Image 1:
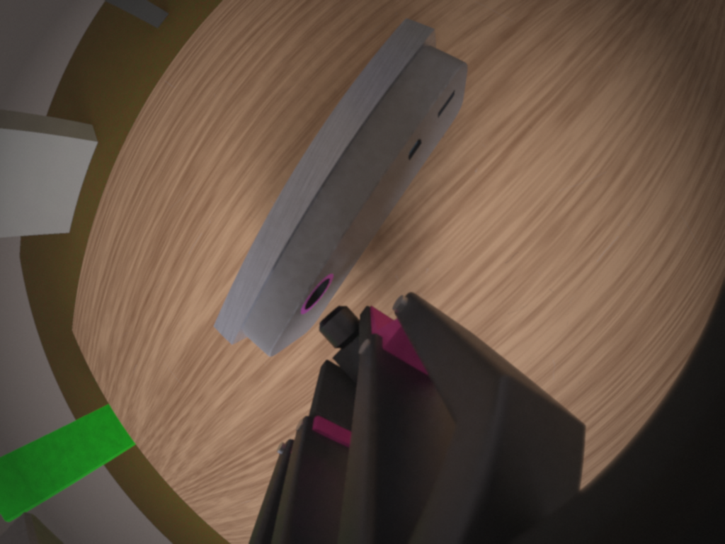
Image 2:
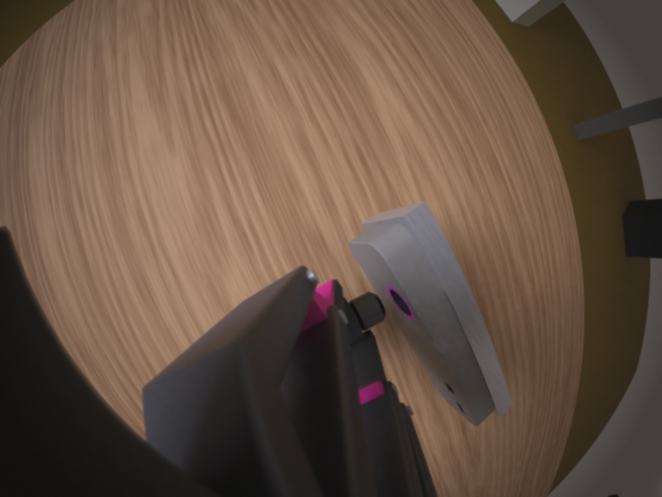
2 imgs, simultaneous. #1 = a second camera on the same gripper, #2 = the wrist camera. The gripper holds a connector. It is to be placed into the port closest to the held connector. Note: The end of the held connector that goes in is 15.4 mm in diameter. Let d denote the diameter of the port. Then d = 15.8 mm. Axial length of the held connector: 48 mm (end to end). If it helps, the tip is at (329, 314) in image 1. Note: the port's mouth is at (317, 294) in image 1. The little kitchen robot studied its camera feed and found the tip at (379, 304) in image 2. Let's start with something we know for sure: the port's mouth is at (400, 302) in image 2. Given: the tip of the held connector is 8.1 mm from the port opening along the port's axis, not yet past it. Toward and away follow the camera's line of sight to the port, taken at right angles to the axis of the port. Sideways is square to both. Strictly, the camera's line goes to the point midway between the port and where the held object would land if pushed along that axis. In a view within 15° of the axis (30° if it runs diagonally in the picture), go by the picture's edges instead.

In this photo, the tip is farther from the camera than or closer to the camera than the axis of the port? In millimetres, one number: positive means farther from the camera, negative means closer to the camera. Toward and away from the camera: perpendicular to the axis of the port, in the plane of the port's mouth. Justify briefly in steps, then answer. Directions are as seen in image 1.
Image 1: tip at (329, 314), port at (317, 294)
Image 2: tip at (379, 304), port at (400, 302)
Let g be the gap along the axis, d the offset away from image 1's camera, and s the offset downward in image 1
s ≈ 3.4 mm
In image 1 it looks 8.8 mm out along the axis: 0.98 g + 0.21 d = 8.8
In image 2 it looks -5.3 mm across the axis (down is positive): -0.78 d - 0.63 s = -5.3
Solving: g = 8.1 mm, d = 4.0 mm
Final answer: 4.0
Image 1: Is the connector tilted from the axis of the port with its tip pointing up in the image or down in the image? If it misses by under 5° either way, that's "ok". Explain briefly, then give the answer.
Tip at (329, 314)
10 mm back along its center line: (345, 332)
If it were straight, that would be at (348, 329)
The difference has a component of 4.3 px down in the image
At about 2.47 px/mm, that's 4.3 / 2.47 = 1.7 mm
Its back end leans asin(1.7 / 10) = 10° that way, so its tip points up in the image
Final answer: Up
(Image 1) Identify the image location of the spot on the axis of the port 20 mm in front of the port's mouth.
(357, 325)
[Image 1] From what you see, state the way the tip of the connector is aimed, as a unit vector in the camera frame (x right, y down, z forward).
[-0.67, -0.73, 0.10]
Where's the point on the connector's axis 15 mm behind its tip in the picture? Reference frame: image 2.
(350, 318)
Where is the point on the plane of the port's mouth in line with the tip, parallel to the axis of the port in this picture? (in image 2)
(393, 293)
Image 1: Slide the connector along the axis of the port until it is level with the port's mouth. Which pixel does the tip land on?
(313, 302)
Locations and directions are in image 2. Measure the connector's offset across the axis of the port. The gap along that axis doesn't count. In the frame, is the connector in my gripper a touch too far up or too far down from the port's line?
up
